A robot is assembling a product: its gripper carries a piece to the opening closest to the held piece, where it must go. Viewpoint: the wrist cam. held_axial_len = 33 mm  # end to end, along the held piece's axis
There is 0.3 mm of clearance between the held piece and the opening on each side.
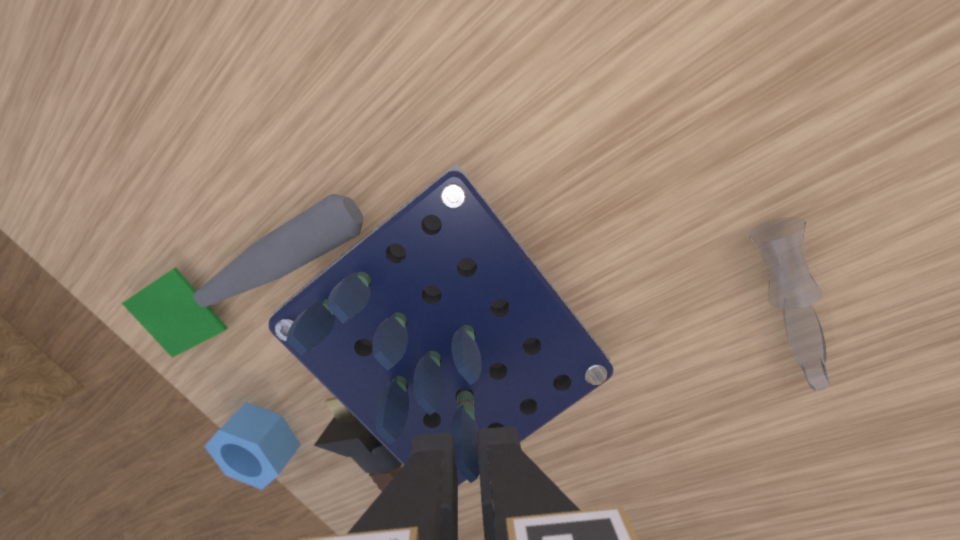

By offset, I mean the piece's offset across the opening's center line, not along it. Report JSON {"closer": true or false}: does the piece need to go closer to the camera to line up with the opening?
{"closer": false}
